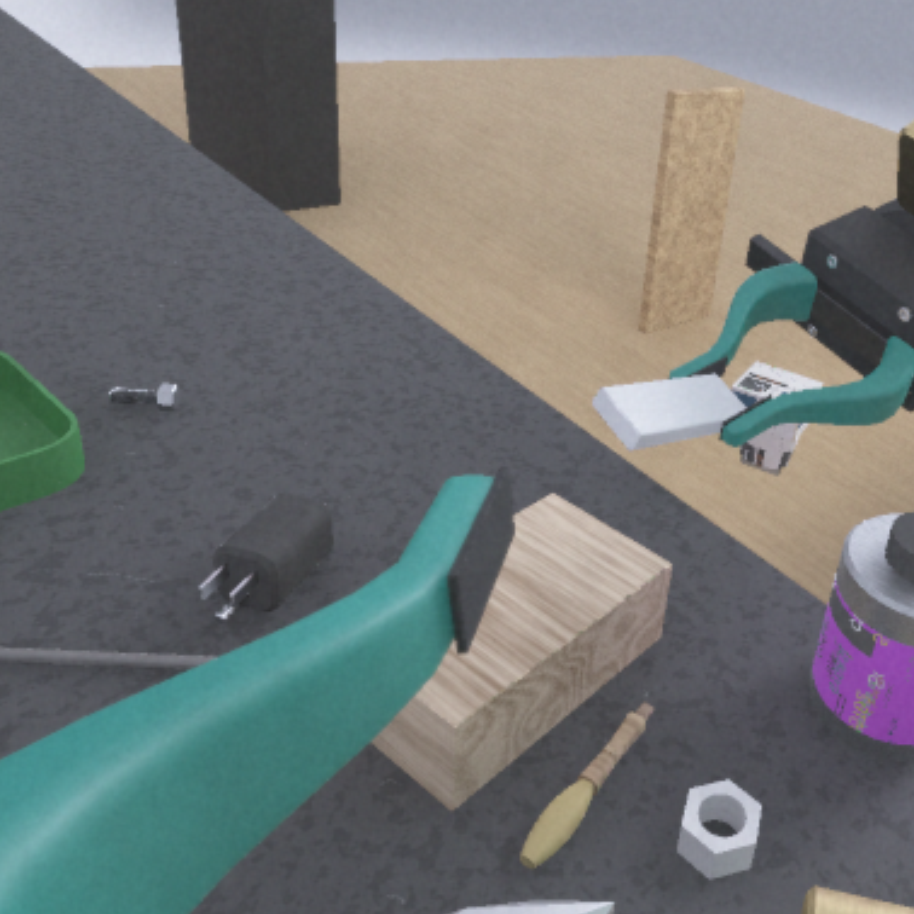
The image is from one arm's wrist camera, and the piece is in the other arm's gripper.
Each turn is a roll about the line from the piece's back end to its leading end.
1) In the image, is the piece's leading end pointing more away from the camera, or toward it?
toward
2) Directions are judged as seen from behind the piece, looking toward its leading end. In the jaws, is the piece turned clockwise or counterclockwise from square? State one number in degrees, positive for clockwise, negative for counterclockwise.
-7
